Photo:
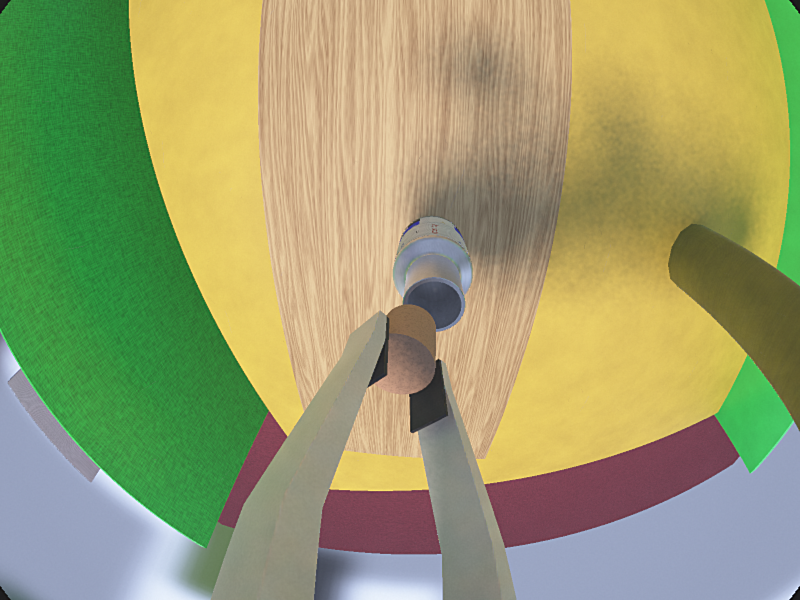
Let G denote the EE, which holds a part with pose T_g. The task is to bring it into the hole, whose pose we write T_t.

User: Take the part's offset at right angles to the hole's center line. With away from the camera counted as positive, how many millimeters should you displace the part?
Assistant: -5 mm

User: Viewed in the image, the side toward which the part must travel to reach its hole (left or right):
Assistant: Right

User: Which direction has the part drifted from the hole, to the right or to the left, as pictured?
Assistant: It has drifted to the left.

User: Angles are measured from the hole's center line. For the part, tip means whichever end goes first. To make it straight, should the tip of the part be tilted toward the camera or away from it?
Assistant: The tip should be tilted 6° toward the camera.

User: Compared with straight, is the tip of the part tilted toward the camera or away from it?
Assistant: The tip is tilted 6° away from the camera.

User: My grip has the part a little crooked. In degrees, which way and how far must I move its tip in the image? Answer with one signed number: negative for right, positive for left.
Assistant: 5°
